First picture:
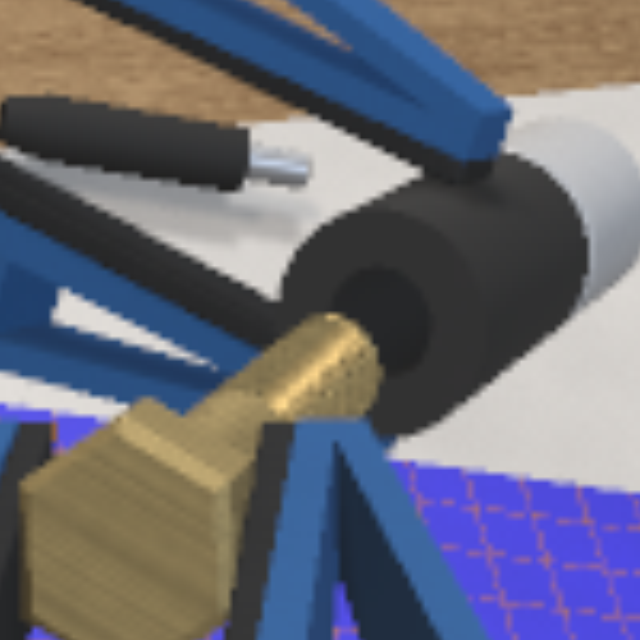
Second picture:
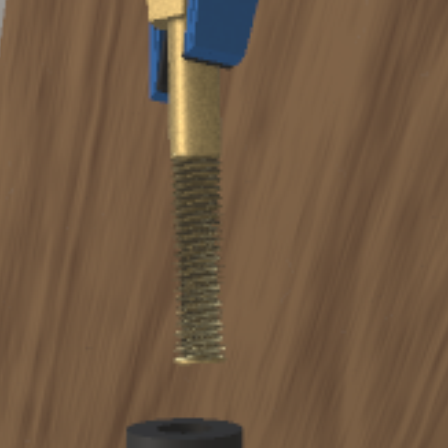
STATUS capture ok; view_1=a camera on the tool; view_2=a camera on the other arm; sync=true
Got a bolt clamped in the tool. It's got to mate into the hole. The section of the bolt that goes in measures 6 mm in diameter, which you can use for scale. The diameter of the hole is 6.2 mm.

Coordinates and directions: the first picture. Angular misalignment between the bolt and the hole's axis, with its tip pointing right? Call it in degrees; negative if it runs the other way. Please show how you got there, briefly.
Tip at (329, 370)
30 mm back along its center line: (198, 486)
If it were straight, that would be at (141, 491)
The difference has a component of 56.1 px right
At about 20.33 px/mm, that's 56.1 / 20.33 = 2.8 mm
Its tail end leans asin(2.8 / 30) = 5° that way, so its tip points left
=> -5
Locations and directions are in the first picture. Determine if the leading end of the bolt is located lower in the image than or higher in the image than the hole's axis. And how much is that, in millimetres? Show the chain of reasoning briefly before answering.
Tip at (329, 370), hole at (379, 322)
Gap along the axis ≈ 7.1 mm
Pushed straight in, it lands at (365, 347)
Its miss has a component of 25.4 px down in the image
Scale that way ≈ 18.2 px/mm
Offset = 25.4 / 18.2 = 1.4 mm
=> lower, 1.4 mm
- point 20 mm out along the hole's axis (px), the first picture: (272, 389)
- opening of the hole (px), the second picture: (184, 428)
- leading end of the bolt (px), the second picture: (200, 362)
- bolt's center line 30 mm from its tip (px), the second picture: (194, 93)
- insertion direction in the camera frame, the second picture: [-0.01, 0.99, -0.13]
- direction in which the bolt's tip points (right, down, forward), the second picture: [0.04, 0.98, -0.21]
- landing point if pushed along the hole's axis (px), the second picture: (199, 429)
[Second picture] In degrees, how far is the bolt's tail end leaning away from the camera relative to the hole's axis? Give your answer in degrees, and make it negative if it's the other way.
5
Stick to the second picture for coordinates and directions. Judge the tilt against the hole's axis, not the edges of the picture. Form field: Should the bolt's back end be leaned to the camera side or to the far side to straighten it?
The back end should be leaned 5° to the camera side.
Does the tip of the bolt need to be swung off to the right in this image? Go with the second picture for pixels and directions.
No.
